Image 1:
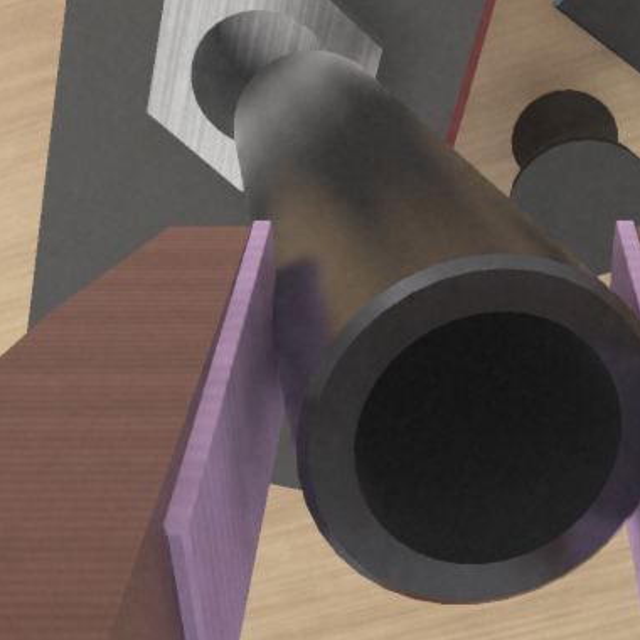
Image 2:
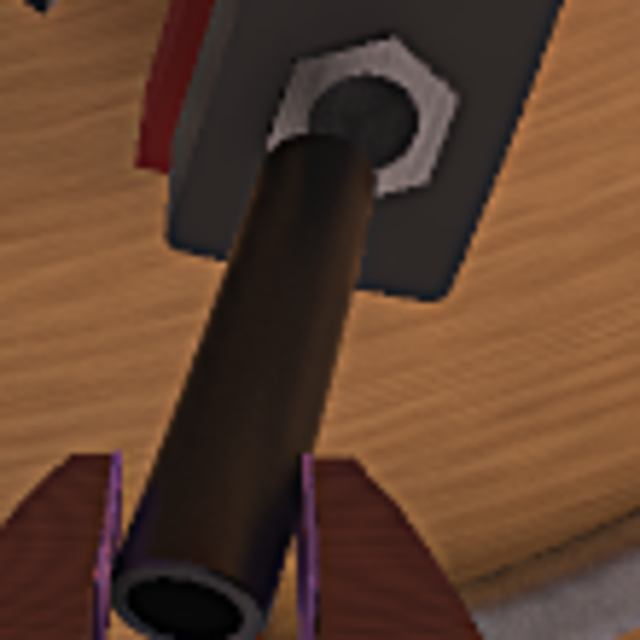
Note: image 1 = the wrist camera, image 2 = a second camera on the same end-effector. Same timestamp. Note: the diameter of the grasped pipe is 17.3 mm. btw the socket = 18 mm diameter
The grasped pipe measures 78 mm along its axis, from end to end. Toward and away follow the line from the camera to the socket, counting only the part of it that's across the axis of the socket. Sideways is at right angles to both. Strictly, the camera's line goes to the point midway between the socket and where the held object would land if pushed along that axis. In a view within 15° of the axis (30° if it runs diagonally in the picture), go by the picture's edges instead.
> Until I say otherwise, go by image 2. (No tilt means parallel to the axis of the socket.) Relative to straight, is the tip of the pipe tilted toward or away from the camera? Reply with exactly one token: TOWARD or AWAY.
TOWARD
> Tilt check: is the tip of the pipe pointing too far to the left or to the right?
right
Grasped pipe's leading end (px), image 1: [313, 129]
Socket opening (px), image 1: [263, 81]
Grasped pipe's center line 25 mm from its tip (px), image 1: [342, 179]
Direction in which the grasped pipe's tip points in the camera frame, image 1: [-0.22, -0.27, 0.94]
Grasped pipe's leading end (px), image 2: [318, 179]
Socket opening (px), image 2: [363, 124]
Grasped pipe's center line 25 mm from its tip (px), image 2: [286, 291]
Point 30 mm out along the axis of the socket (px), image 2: [382, 218]
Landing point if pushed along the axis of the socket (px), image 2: [311, 126]
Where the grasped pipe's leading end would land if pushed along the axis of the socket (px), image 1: [328, 79]
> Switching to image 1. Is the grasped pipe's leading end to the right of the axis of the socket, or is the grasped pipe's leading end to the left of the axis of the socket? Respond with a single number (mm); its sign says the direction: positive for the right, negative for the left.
+7.4
